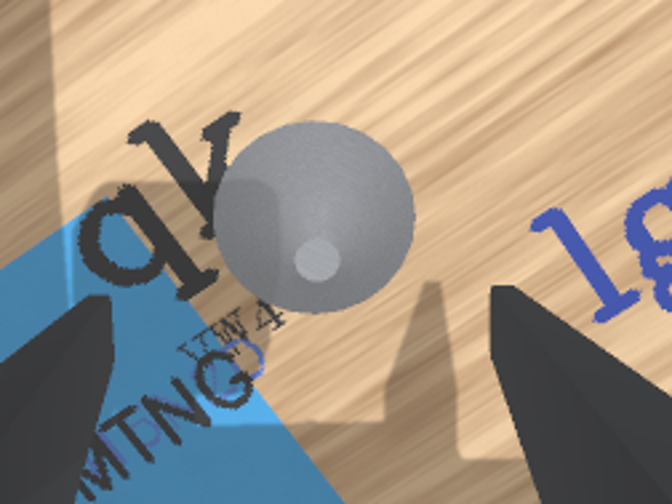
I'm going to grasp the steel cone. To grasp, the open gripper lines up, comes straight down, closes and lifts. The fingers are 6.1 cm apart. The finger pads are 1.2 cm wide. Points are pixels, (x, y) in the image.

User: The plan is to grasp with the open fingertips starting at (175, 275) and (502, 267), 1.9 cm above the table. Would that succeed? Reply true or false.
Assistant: false
